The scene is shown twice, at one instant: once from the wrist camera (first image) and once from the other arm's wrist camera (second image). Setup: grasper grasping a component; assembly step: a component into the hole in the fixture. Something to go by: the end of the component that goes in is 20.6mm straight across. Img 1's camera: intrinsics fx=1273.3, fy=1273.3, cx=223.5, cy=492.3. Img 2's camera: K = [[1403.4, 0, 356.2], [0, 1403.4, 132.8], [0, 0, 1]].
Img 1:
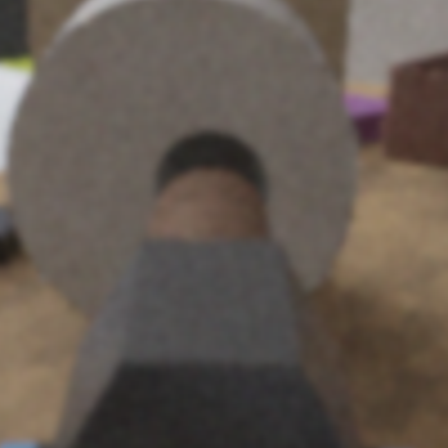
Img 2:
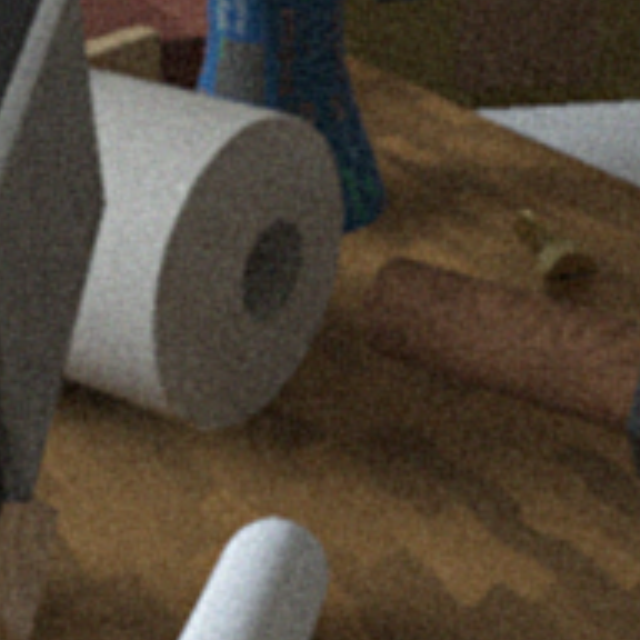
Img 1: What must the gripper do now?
It's lined up and straight, so push it straight in.
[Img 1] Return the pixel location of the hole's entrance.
[210, 190]
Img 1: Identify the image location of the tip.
[210, 229]
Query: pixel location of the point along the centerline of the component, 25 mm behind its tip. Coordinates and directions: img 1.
[209, 273]
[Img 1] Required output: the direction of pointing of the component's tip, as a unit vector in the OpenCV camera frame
[-0.01, -0.45, 0.89]
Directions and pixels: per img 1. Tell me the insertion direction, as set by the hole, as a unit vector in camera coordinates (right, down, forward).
[0.00, -0.45, 0.89]
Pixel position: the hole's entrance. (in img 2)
[272, 270]
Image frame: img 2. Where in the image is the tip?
[386, 304]
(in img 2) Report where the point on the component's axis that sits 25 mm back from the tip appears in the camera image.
[496, 337]
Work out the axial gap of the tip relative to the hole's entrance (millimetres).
28.4
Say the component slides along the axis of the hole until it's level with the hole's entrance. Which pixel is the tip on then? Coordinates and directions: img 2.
[272, 270]
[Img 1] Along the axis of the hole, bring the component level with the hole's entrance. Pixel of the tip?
[211, 189]
